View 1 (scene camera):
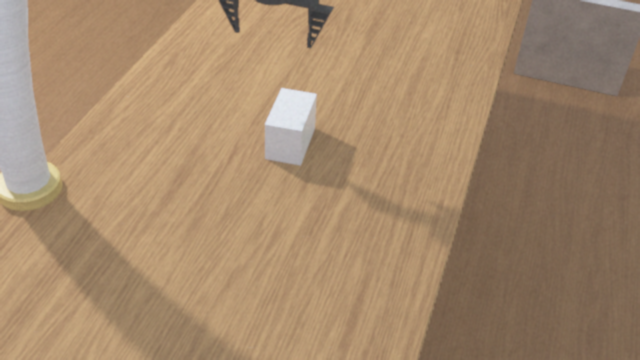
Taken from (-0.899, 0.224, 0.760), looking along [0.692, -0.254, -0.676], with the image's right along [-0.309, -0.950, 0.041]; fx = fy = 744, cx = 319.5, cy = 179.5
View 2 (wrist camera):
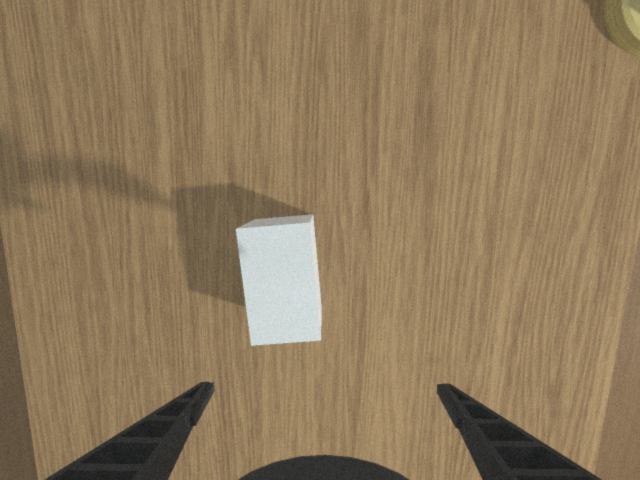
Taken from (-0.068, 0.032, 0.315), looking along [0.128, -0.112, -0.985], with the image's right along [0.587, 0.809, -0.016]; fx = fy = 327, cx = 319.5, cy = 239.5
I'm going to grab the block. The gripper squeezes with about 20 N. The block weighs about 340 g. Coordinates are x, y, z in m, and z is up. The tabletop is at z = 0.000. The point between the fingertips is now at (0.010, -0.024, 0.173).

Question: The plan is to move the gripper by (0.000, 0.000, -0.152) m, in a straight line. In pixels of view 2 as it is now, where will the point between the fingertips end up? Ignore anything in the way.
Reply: (325, 287)

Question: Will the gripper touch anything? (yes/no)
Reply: yes

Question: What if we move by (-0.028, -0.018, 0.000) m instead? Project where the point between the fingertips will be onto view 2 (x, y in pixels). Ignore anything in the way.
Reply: (259, 362)

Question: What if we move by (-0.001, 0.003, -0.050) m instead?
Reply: (328, 334)

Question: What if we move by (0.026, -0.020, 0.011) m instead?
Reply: (323, 466)

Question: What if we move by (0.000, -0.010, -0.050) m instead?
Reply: (312, 346)

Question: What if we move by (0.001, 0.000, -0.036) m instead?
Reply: (325, 350)

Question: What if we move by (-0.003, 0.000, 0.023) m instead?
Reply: (320, 415)

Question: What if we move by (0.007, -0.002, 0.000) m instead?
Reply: (330, 399)

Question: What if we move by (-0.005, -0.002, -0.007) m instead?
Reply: (315, 373)
